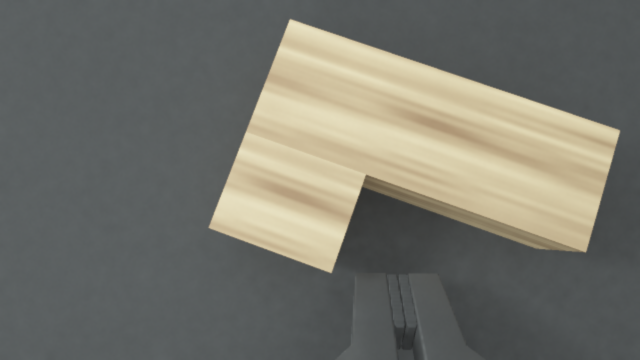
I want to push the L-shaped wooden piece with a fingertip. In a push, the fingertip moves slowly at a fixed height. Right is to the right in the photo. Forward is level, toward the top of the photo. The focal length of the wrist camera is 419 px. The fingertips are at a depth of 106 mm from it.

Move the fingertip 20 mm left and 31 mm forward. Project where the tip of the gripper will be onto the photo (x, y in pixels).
(316, 163)

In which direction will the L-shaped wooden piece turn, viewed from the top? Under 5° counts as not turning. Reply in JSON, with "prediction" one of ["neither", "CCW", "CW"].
{"prediction": "CW"}
